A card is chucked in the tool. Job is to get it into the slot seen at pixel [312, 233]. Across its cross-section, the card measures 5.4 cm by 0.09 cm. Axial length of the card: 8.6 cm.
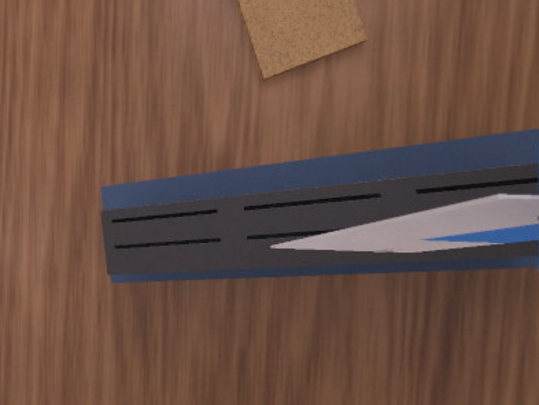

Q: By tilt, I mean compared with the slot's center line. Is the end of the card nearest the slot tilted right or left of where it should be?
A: left

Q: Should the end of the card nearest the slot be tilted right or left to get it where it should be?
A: right

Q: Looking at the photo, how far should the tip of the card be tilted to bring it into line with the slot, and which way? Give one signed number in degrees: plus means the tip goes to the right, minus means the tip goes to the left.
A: 17°

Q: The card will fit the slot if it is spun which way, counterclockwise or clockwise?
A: counterclockwise

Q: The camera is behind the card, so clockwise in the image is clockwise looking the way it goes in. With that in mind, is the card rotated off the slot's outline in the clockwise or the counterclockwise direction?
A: It's rotated off in the clockwise direction.

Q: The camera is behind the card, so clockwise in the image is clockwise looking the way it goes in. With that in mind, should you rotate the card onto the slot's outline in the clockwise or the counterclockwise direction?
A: Rotate it in the counterclockwise direction.

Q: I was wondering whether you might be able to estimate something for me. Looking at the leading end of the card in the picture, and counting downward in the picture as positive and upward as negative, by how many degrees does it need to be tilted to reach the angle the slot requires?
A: -14°

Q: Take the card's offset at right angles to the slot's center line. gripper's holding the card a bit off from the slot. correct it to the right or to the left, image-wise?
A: to the left

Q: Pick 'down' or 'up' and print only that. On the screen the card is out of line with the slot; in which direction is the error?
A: down

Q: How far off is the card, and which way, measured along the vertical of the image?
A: 4.3 mm toward the bottom
